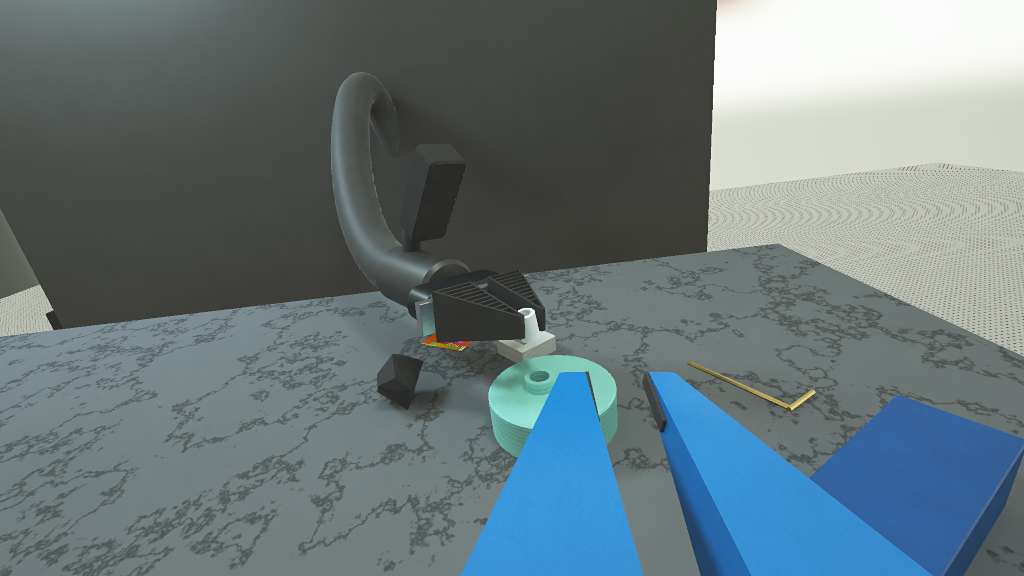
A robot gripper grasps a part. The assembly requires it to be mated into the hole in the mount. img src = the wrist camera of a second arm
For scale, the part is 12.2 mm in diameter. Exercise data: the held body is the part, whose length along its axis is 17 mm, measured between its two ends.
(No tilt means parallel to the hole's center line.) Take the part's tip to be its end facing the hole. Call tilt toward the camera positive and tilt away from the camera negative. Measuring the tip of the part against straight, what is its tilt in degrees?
-5.3°
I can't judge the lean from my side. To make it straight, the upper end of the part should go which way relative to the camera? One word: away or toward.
away
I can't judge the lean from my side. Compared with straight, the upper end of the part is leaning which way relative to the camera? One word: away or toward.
toward
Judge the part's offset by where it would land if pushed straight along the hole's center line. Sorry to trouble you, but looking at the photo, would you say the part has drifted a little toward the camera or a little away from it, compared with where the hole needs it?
away
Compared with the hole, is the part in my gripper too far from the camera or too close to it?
It's too far from the camera.
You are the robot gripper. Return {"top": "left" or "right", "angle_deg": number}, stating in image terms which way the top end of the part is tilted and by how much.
{"top": "left", "angle_deg": 6.0}
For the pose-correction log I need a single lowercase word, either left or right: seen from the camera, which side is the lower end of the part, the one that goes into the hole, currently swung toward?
right
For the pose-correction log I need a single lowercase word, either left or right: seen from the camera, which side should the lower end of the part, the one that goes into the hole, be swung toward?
left
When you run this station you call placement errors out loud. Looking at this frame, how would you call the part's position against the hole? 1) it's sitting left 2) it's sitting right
1
